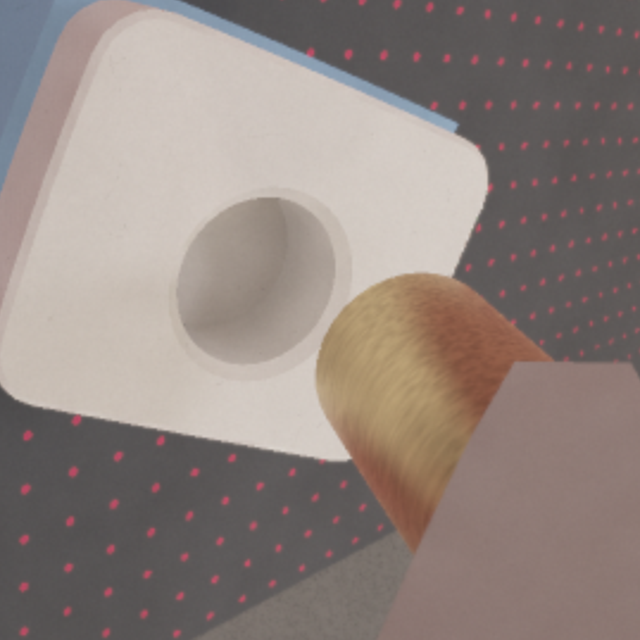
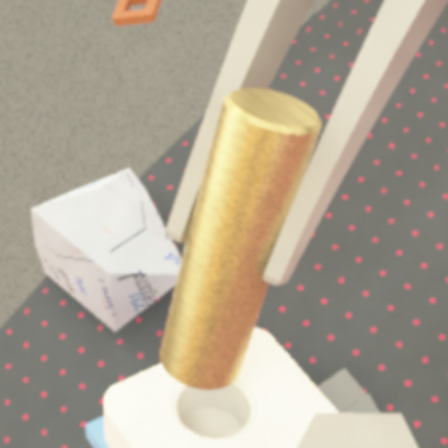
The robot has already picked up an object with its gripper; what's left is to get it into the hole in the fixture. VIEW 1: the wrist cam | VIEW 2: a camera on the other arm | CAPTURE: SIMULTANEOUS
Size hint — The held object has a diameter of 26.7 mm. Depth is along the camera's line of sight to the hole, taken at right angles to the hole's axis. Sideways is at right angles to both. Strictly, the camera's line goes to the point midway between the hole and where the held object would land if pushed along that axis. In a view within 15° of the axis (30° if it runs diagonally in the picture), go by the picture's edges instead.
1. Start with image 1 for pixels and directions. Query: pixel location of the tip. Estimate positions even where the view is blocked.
[406, 362]
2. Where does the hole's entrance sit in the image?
[263, 286]
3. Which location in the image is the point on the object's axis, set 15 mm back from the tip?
[446, 409]
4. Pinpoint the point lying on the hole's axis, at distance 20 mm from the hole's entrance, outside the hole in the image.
[323, 331]
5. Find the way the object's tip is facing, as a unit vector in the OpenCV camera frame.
[-0.46, -0.44, 0.77]
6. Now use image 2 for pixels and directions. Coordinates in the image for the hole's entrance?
[214, 404]
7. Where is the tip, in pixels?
[199, 364]
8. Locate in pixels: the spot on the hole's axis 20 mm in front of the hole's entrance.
[219, 368]
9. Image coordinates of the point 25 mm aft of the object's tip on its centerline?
[216, 302]
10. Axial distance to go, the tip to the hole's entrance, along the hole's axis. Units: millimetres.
28.1 mm
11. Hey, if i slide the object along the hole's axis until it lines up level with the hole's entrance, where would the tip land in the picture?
[193, 416]
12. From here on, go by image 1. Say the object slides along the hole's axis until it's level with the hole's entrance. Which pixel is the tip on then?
[314, 297]
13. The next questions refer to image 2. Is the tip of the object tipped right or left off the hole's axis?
Left
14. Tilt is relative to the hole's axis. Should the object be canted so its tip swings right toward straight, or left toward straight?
Right
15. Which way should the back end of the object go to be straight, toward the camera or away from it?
Toward the camera, by 11°.
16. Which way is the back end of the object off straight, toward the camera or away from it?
Away from the camera, by 11°.
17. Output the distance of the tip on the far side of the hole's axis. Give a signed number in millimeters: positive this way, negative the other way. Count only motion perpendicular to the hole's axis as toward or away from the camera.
-6.4
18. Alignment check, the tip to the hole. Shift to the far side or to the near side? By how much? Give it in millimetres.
6.4 mm to the far side
